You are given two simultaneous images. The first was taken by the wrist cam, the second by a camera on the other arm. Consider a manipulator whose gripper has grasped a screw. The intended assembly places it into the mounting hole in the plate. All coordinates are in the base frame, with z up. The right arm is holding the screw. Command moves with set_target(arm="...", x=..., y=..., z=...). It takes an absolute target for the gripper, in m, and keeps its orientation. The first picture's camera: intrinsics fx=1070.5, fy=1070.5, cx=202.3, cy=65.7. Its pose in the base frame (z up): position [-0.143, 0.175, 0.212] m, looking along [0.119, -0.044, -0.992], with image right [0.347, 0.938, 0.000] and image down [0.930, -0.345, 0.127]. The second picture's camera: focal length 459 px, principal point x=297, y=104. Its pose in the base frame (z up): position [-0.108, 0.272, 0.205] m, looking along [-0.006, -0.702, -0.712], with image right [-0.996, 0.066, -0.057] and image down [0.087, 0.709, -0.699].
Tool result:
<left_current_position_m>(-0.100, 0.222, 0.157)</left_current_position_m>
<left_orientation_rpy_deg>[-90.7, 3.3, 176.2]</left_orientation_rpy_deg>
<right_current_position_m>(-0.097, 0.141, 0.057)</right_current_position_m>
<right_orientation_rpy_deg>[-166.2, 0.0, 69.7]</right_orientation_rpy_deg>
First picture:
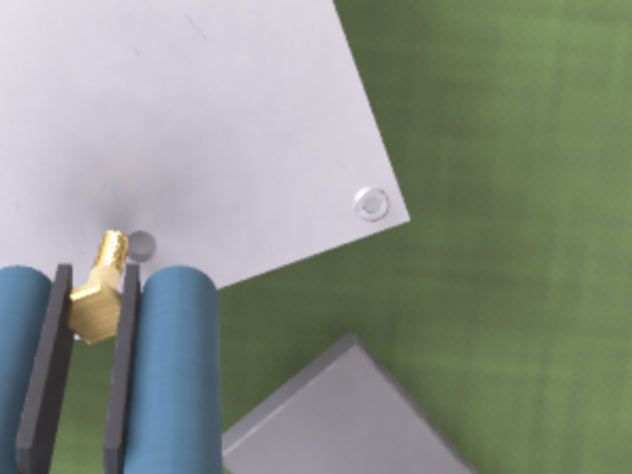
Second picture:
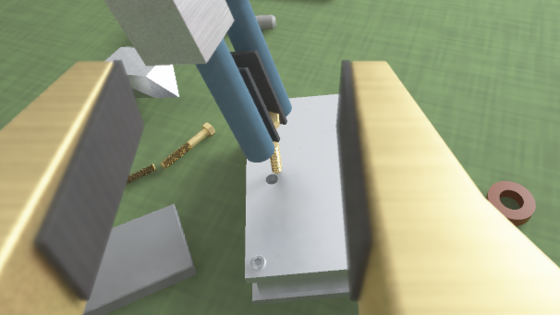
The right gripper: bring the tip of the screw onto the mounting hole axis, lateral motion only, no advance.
set_target(arm="right", x=-0.094, y=0.145, z=0.057)
